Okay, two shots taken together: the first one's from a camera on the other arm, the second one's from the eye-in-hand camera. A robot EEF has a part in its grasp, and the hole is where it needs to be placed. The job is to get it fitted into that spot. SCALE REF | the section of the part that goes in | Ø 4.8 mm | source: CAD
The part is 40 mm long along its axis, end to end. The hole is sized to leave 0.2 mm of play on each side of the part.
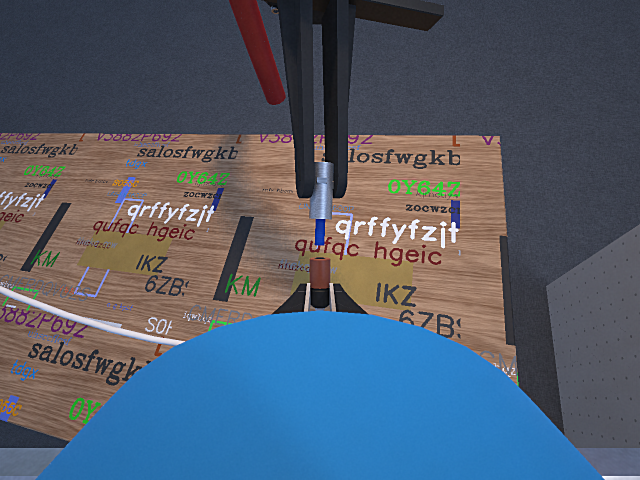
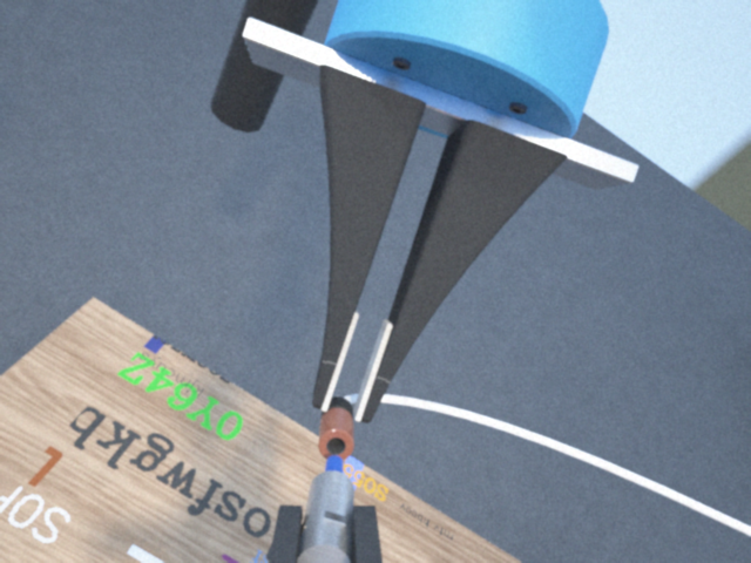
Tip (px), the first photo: (319, 245)
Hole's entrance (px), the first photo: (320, 258)
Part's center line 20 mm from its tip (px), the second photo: (330, 508)
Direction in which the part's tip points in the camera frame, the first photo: [-0.04, 1.00, 0.06]
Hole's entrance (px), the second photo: (336, 446)
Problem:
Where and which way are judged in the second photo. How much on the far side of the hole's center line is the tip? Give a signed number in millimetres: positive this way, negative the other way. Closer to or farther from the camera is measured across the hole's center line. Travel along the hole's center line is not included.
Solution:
+1.5
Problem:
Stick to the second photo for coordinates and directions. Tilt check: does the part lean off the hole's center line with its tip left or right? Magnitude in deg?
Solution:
2° right
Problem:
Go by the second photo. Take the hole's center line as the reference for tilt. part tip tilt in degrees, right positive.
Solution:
2
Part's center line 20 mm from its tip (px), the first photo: (320, 204)
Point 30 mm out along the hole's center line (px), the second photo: (333, 513)
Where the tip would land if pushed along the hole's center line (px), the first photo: (319, 257)
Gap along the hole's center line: 6.3 mm
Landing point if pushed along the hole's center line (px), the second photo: (335, 450)
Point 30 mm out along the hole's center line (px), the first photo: (320, 196)
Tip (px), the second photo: (334, 462)
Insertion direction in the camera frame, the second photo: [-0.04, -0.22, 0.98]
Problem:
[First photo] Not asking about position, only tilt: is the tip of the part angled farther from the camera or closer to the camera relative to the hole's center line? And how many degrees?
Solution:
0°
